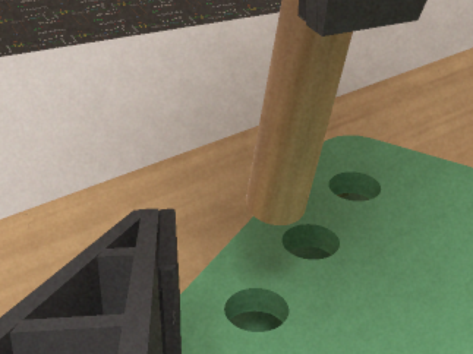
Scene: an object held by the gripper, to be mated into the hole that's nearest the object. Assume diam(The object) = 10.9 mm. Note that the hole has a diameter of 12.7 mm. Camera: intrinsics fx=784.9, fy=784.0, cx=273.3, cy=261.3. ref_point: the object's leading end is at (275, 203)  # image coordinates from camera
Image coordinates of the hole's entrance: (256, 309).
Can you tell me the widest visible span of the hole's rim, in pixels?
65
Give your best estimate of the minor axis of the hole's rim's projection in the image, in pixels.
44
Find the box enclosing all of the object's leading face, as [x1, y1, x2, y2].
[245, 181, 305, 225]
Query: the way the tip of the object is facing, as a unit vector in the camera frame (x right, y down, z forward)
[-0.15, 0.64, 0.75]
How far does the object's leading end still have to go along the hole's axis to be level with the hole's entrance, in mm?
24.0 mm
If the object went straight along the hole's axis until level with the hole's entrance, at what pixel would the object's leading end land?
(269, 301)
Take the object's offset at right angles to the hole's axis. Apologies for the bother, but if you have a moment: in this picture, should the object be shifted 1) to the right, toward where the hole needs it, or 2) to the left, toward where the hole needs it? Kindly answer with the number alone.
2
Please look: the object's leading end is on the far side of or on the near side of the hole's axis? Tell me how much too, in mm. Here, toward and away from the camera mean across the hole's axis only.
2.4 mm to the far side
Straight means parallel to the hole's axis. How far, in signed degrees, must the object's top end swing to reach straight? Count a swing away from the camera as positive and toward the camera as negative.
+10°
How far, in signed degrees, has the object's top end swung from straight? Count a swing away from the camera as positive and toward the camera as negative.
-10°
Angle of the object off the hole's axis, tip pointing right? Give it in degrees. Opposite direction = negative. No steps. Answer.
-6
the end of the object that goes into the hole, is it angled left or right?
left
